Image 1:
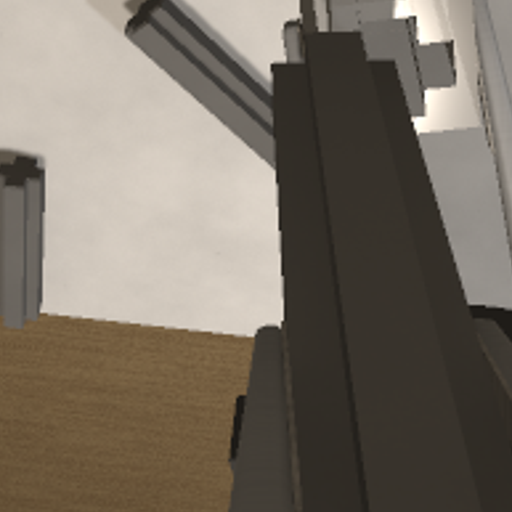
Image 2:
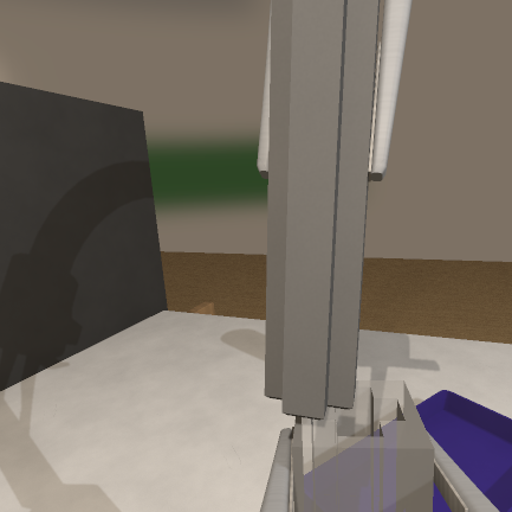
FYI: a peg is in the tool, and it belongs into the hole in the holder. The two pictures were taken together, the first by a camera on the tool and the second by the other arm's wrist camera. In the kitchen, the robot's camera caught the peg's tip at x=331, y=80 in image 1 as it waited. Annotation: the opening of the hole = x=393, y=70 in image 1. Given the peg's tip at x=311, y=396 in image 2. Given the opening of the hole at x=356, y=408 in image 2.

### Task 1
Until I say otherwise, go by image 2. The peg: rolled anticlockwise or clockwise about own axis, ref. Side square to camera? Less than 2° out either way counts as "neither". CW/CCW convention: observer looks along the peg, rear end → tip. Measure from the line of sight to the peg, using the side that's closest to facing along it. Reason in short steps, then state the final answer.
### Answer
Across its tip, its midline runs from x=273, y=390 to x=349, y=401
Square to the camera, that would run from x=272, y=393 to x=349, y=398
So it's rolled about 9° clockwise
Answer: clockwise
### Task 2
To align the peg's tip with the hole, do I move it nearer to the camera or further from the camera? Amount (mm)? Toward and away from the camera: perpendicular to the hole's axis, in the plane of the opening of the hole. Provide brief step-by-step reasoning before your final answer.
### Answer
Image 2: tip at x=311, y=396, hole at x=356, y=408
Image 1: tip at x=331, y=80, hole at x=393, y=70
Let g be the gap along the axis, d the offset away from image 2's camera, and s the offset to the right in image 2
s ≈ -12.5 mm
In image 2 it looks 2.8 mm out along the axis: 0.86 g + 0.51 d + 0.03 s = 2.8
In image 1 it looks 0.1 mm out along the axis: 0.57 g - 0.82 d + 0.05 s = 0.1
Solving: g = 3.0 mm, d = 1.2 mm
Answer: 1.2 mm nearer
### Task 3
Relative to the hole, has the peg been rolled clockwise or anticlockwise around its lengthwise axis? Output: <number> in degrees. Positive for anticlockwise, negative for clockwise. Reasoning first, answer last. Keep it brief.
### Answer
Across its tip, its midline runs from x=273, y=390 to x=349, y=401
Matched to the hole, that would run from x=272, y=393 to x=349, y=398
So it's rolled about 8° clockwise
Answer: -8
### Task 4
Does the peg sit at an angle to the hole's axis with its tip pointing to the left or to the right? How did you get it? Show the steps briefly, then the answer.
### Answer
Tip at x=311, y=396
50 mm back along its center line: x=318, y=217
If it were straight, that would be at x=305, y=217
The difference has a component of 12.8 px to the right
At about 3.86 px/mm, that's 12.8 / 3.86 = 3.3 mm
Its rear end leans asin(3.3 / 50) = 4° that way, so its tip points to the left
Answer: left
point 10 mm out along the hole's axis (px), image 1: x=398, y=100
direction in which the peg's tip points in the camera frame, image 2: [-0.03, 0.98, 0.17]
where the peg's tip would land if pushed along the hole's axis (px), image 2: x=311, y=405
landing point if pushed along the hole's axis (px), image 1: x=331, y=72
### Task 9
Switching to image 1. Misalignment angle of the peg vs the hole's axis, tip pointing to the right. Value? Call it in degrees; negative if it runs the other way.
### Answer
-4
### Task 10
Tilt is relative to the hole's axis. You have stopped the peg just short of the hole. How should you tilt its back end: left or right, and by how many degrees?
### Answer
Left, 4°
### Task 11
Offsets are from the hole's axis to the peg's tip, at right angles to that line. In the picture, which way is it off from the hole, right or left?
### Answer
left
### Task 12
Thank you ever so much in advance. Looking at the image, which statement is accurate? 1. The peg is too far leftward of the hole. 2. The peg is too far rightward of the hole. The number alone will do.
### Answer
1
